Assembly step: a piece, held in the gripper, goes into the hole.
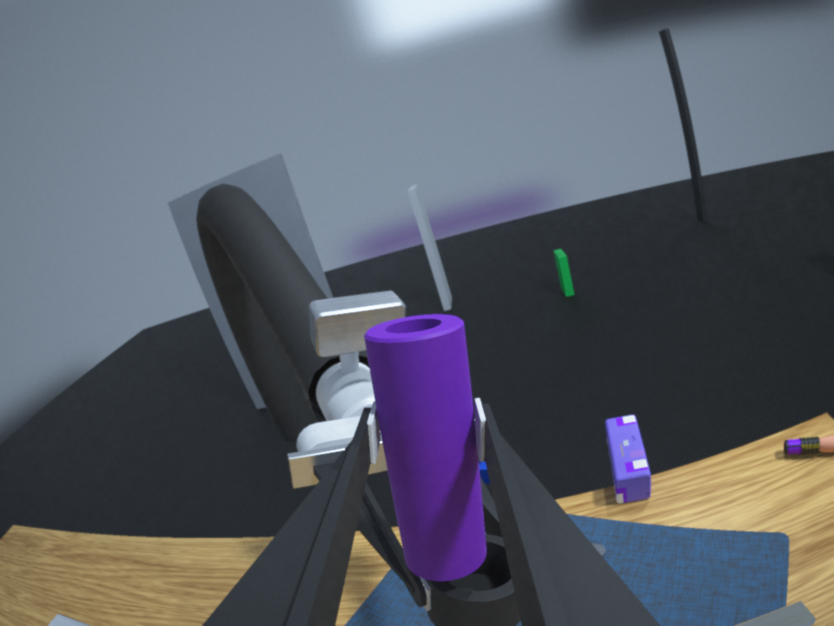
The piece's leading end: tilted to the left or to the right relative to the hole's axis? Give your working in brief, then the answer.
Leading end at [445, 553]
50 mm back along its center line: [431, 452]
If it were straight, that would be at [444, 450]
The difference has a component of 13.2 px to the left
At about 2.71 px/mm, that's 13.2 / 2.71 = 4.9 mm
Its rear end leans asin(4.9 / 50) = 6° that way, so its leading end points to the right
Answer: right
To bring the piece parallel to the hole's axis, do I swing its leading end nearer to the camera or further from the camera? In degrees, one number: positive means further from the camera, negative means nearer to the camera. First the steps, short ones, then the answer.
If it were straight, the piece would be seen about 50° from end-on
It's seen about 49° from end-on
Its rear end leans 50 - 49 = 1° nearer to the camera, so its leading end points further from the camera
Answer: -1
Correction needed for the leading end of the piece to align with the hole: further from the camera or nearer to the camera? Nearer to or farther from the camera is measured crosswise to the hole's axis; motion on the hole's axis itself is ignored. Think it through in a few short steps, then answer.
Leading end at [445, 553], hole at [477, 564]
Gap along the axis ≈ 11.2 mm
Pushed straight in, it lands at [445, 572]
Its miss has a component of 8.2 px nearer to the camera
Scale that way ≈ 1.48 px/mm
Offset = 8.2 / 1.48 = 5.5 mm
Answer: further
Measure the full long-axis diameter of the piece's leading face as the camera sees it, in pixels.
82 px
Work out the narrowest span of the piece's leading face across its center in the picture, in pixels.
51 px
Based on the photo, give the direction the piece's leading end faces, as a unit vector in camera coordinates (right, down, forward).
[0.13, 0.97, 0.19]
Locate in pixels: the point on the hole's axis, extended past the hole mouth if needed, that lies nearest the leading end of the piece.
[478, 545]
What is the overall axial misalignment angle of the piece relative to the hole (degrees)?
6°
